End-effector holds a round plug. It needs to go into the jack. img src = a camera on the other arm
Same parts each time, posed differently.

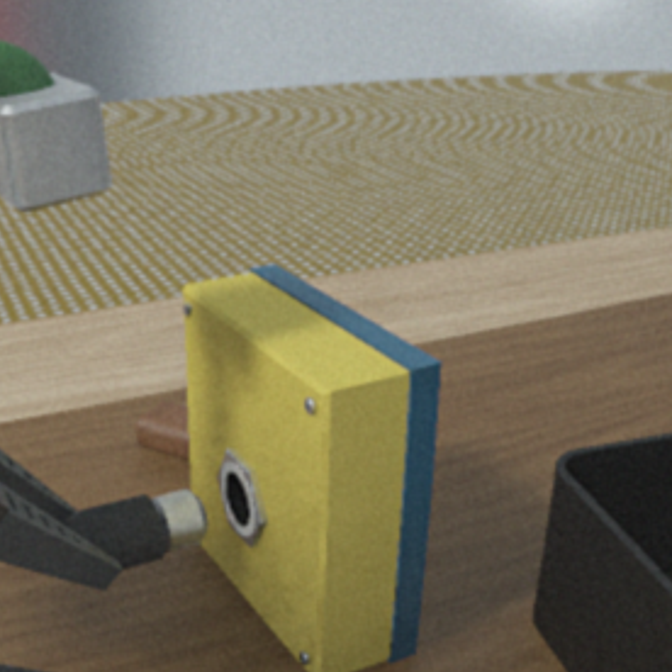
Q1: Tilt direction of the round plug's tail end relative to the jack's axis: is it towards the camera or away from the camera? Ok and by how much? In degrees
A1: 0°

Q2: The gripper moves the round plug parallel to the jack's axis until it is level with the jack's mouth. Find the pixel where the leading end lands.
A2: (229, 506)

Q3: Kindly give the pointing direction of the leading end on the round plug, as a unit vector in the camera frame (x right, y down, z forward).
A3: [0.92, -0.19, 0.35]

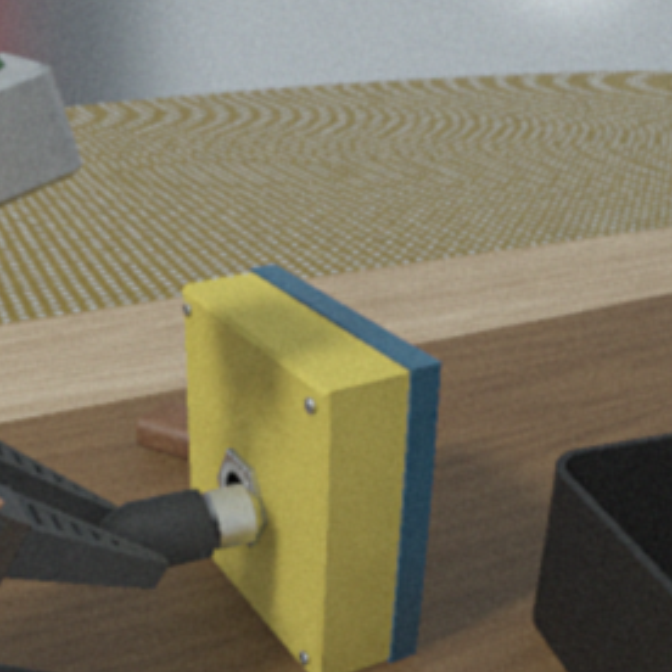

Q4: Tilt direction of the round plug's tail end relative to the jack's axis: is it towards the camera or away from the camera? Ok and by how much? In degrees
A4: away, 4°

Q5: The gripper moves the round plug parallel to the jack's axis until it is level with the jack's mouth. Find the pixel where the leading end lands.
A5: (259, 509)

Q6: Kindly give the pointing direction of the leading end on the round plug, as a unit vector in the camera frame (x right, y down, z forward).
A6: [0.95, -0.16, 0.28]

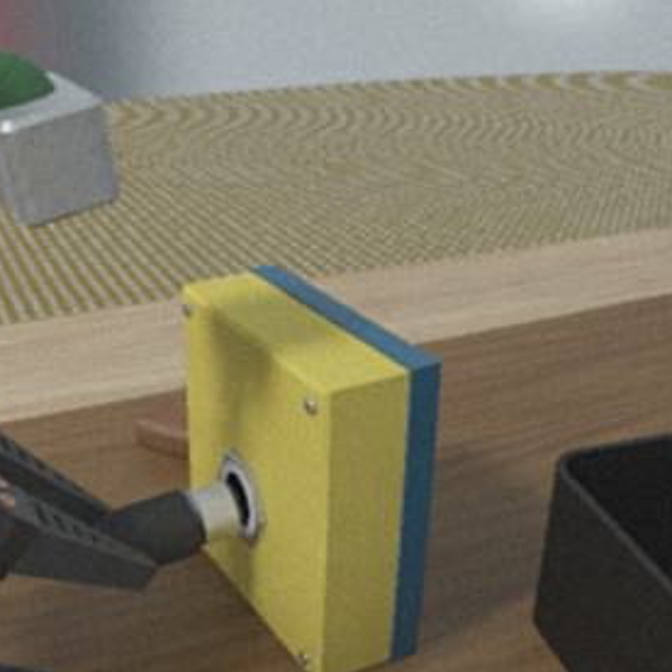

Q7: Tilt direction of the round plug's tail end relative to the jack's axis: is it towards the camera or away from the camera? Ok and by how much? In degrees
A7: away, 4°

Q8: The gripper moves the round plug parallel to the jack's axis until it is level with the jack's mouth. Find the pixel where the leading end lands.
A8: (237, 504)

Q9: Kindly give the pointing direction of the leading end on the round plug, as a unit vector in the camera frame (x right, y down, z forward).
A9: [0.92, -0.26, 0.30]
